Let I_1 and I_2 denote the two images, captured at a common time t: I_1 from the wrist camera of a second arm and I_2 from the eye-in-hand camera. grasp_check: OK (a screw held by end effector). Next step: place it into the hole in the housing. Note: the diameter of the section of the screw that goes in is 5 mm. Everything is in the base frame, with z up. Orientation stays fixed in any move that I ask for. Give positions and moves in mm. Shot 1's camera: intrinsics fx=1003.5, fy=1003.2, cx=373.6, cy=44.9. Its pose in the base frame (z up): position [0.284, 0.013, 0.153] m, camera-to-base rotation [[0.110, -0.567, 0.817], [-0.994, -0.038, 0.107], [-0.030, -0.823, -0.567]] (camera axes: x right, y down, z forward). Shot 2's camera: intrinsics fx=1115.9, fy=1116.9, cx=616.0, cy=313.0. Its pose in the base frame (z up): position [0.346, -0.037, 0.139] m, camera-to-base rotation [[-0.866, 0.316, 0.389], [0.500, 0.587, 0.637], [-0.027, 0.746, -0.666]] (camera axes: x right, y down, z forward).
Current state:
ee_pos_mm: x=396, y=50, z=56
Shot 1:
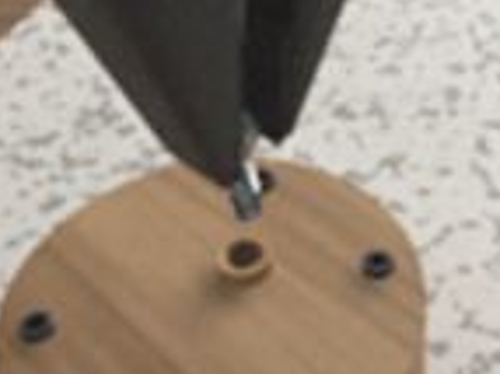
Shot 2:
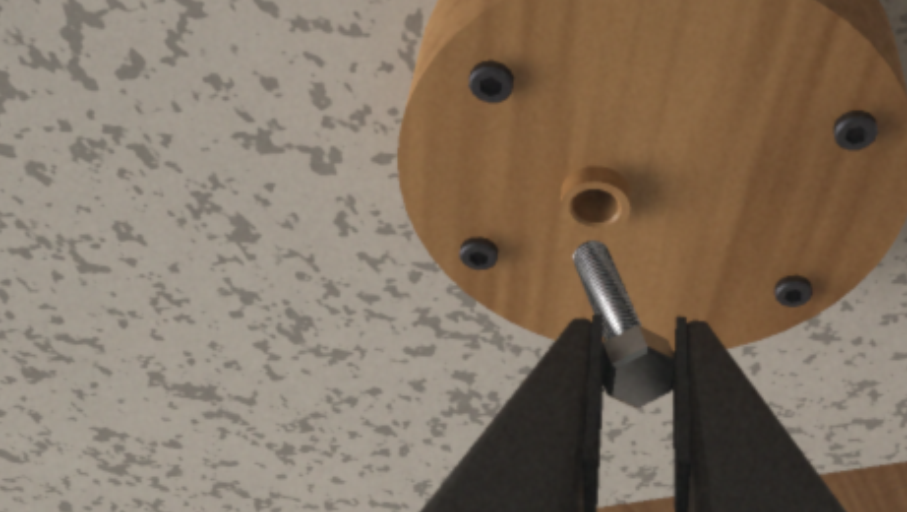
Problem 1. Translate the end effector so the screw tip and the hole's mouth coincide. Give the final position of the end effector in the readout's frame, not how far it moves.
x=397, y=52, z=44
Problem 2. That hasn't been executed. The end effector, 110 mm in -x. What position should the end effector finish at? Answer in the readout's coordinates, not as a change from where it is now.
x=286, y=50, z=56
